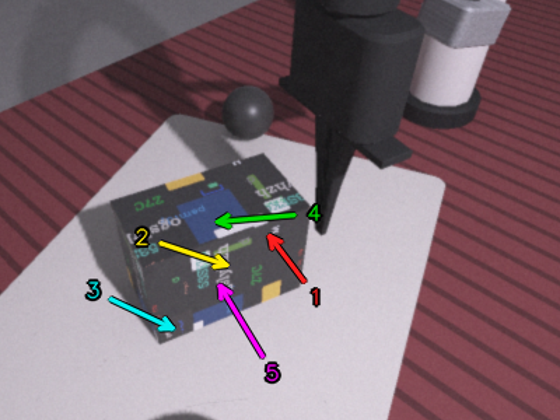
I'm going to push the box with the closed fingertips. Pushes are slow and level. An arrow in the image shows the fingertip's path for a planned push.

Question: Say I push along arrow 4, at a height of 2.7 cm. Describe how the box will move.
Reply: It slides, and turns counterclockwise by about 25° (seen from above).
